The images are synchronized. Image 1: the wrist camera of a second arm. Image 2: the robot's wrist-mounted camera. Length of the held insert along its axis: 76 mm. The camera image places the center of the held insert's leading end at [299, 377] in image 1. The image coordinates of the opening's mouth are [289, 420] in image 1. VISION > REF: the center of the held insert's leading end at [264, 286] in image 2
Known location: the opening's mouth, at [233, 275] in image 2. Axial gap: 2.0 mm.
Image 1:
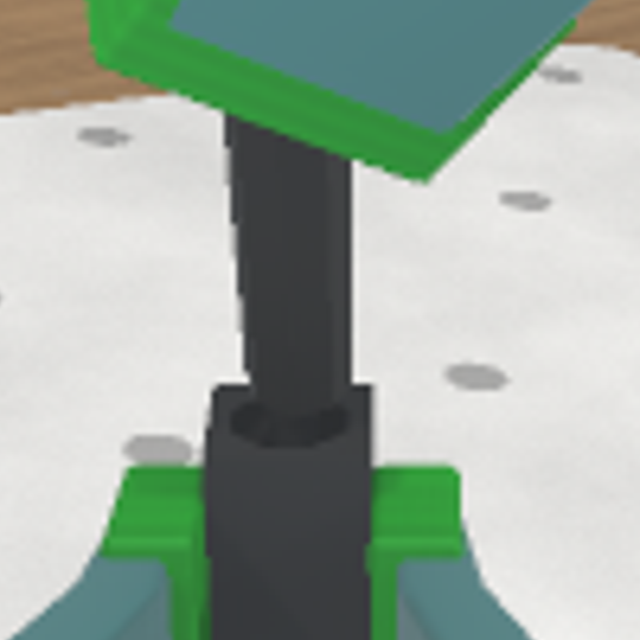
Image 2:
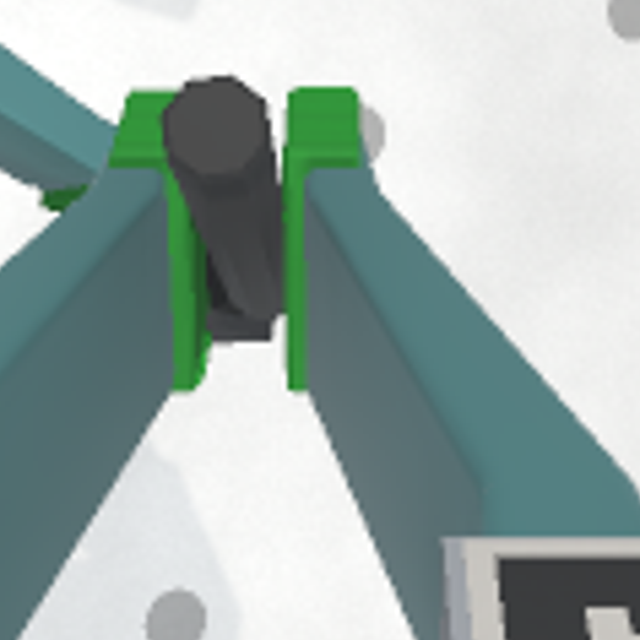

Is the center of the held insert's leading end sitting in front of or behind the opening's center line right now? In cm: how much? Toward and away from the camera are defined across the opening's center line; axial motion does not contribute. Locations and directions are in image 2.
0.3 cm behind
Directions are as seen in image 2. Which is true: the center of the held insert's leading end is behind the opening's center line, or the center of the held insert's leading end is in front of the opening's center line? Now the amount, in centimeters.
0.3 cm behind
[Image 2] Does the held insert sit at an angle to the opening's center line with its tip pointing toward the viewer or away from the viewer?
Away
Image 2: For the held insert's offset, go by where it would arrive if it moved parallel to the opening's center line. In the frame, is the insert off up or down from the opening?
down
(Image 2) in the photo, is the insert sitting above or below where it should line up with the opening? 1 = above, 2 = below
2
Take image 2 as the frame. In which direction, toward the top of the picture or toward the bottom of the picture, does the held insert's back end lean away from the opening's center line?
Up
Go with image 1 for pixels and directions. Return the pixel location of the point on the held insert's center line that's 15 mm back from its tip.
[292, 242]
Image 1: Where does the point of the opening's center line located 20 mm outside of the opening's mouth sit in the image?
[280, 150]
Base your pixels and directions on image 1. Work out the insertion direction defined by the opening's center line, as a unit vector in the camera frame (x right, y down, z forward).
[0.00, 0.84, 0.54]
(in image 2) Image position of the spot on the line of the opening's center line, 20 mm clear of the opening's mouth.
[317, 263]
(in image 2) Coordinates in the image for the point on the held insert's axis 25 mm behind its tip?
[252, 249]
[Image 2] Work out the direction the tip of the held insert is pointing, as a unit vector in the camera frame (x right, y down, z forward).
[0.02, 0.18, 0.98]
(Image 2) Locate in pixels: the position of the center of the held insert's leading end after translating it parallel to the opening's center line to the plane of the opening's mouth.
[256, 287]
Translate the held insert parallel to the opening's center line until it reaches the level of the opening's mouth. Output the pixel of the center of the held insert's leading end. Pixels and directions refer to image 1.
[300, 402]
